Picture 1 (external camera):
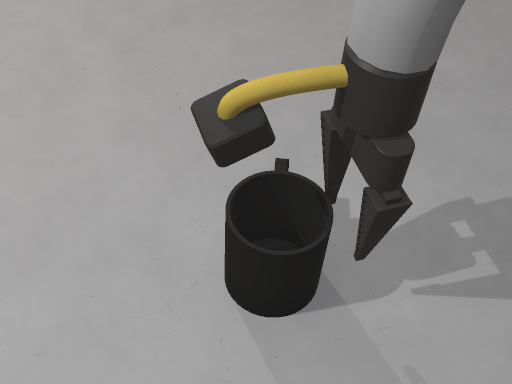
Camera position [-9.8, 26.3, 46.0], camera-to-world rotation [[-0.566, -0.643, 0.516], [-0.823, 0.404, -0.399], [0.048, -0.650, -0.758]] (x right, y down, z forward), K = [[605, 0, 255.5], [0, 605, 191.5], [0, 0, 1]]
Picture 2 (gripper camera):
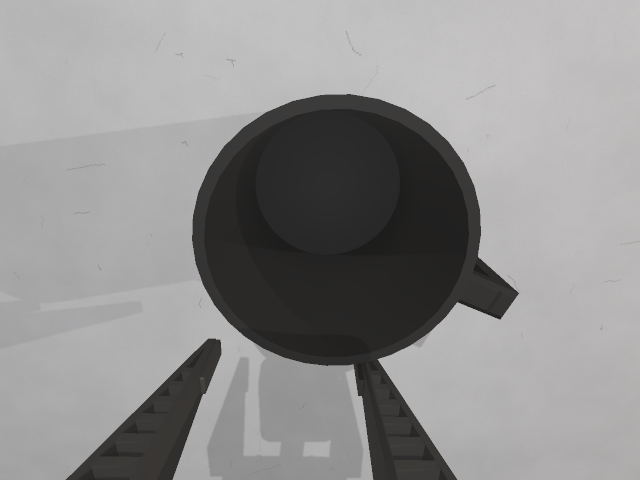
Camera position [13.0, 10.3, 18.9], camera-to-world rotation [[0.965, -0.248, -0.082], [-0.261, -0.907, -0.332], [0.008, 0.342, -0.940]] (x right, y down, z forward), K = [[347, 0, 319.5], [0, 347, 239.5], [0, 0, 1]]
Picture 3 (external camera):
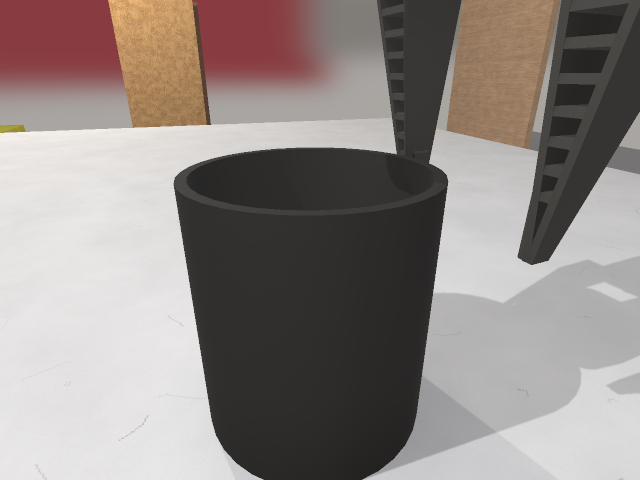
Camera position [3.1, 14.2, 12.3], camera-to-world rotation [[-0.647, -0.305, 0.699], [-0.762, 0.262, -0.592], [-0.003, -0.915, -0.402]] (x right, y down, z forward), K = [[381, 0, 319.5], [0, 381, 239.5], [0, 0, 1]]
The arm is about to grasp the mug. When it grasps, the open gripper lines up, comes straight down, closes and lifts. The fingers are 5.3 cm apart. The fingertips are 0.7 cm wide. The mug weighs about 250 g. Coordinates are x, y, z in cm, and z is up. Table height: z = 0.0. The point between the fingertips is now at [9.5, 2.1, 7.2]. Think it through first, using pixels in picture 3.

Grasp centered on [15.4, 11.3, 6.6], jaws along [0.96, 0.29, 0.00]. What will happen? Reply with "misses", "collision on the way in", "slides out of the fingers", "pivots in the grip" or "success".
Open fingertips: [103, 243] and [202, 283]
Their height above the table: 6.6 cm
Way in: a finger hits the mug at [195, 193].
Answer: collision on the way in
